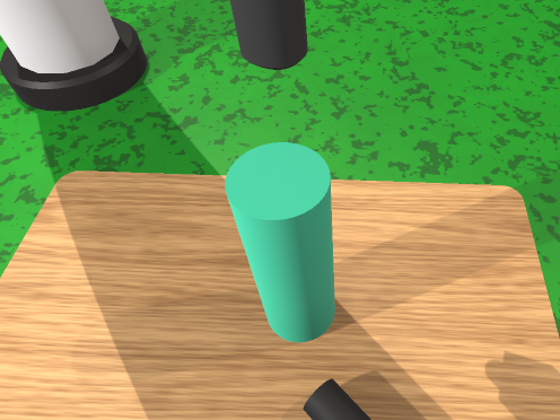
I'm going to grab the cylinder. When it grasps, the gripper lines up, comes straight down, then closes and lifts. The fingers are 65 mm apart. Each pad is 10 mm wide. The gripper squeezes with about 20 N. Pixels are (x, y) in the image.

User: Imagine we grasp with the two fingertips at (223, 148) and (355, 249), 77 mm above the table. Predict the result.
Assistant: It's held firmly, and lifts cleanly.
